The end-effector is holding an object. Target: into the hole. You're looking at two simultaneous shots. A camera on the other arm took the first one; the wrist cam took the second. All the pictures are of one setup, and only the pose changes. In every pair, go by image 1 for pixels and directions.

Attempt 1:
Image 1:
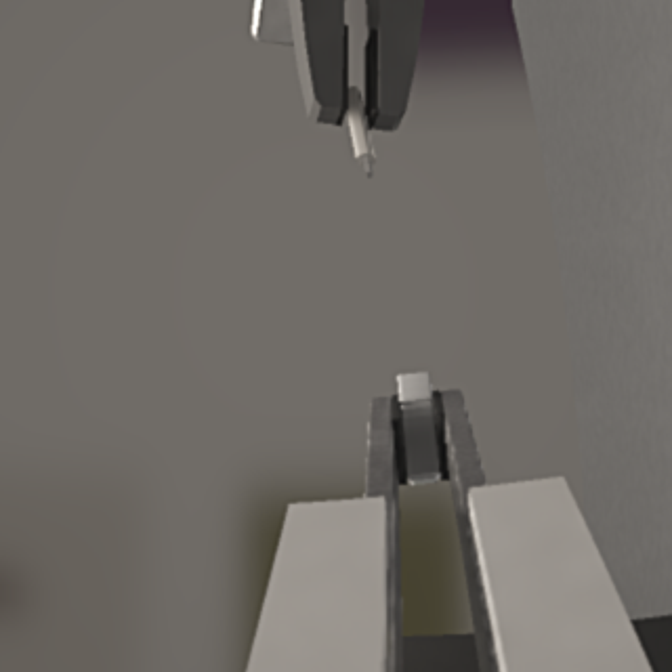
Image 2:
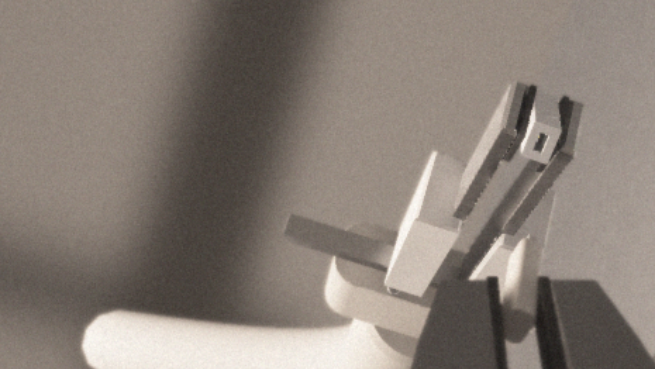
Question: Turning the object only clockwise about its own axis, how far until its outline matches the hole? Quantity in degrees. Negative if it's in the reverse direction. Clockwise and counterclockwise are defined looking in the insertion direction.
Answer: -7.9
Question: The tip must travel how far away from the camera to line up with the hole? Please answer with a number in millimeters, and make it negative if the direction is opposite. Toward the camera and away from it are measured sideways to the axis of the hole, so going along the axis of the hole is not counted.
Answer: -4
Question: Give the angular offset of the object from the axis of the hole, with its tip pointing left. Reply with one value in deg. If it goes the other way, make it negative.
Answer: -4.7
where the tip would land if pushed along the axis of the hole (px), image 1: [390, 385]

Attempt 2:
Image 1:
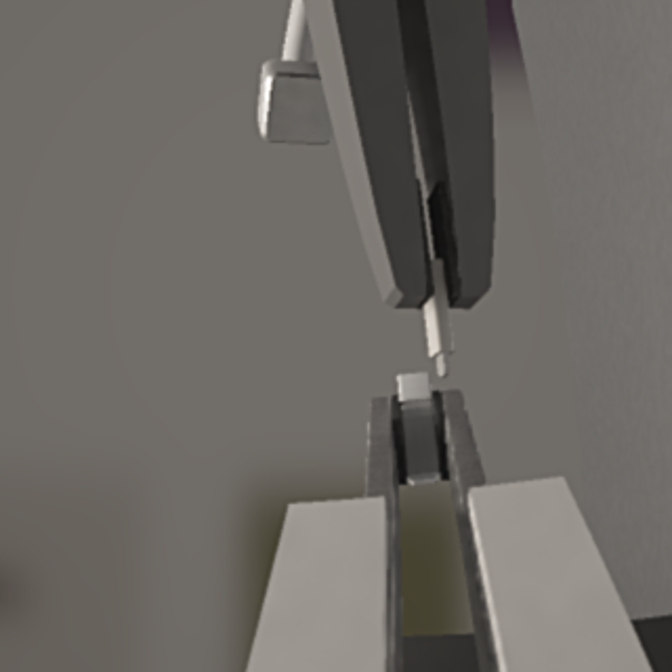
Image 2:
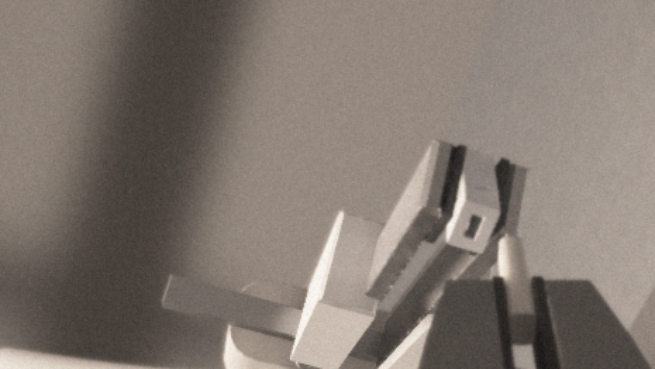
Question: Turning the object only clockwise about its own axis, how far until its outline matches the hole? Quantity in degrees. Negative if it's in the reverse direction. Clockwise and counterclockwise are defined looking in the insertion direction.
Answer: 18.8
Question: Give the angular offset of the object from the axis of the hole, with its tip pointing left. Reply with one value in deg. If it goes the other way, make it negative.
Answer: 0.0
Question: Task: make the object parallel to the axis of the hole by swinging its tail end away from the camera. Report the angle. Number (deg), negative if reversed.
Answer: 0.0
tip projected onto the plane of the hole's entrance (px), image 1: [444, 376]

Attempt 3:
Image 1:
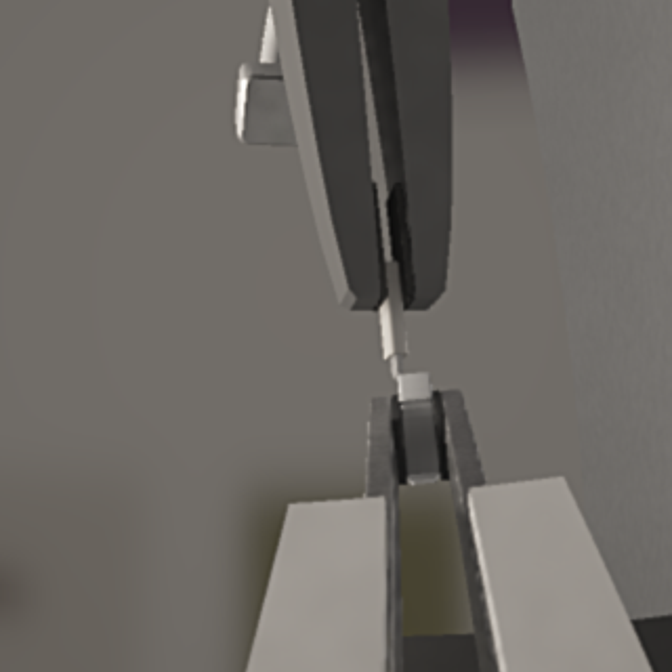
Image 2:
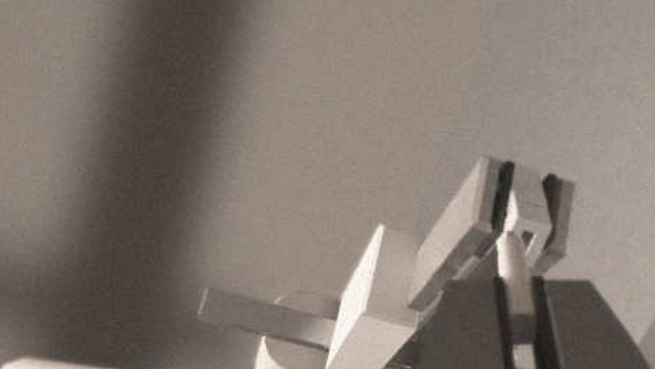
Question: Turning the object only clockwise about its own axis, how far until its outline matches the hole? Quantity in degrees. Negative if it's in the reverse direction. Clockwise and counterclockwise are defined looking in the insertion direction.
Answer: 18.2
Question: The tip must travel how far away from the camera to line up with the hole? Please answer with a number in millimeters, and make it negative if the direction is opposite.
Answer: -1
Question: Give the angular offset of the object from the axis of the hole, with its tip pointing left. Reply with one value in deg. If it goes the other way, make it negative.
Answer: 0.0
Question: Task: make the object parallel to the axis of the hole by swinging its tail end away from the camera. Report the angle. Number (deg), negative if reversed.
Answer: 0.0
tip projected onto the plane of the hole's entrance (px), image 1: [398, 381]

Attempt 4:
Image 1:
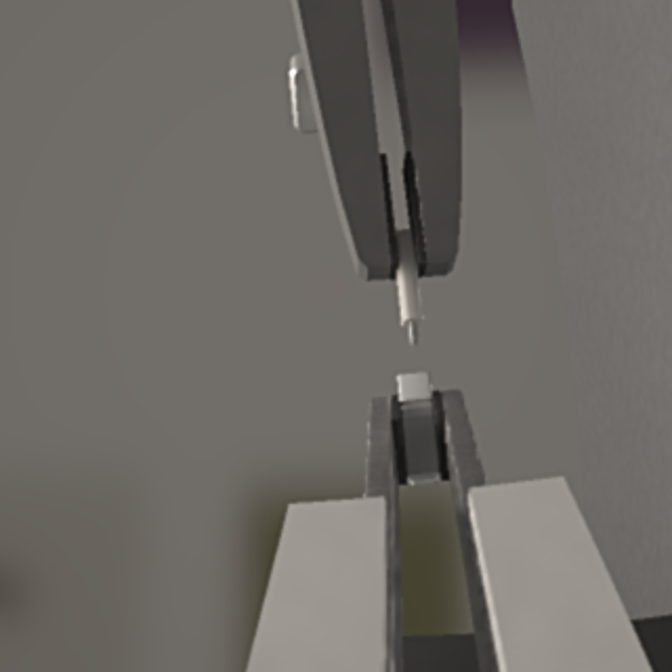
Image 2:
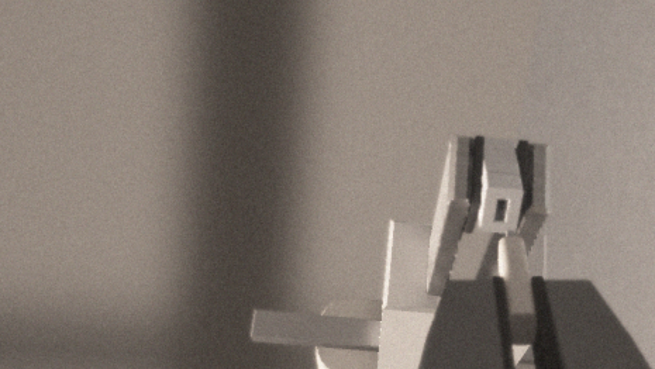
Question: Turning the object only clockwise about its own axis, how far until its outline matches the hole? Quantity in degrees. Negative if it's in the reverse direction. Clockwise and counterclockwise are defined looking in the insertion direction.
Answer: 6.1
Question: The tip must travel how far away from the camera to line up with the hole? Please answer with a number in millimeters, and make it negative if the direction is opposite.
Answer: 1
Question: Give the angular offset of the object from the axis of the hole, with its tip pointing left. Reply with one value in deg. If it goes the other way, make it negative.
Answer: 0.0
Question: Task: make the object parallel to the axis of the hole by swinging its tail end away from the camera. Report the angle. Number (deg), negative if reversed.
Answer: 0.0
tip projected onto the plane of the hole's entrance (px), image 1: [418, 377]
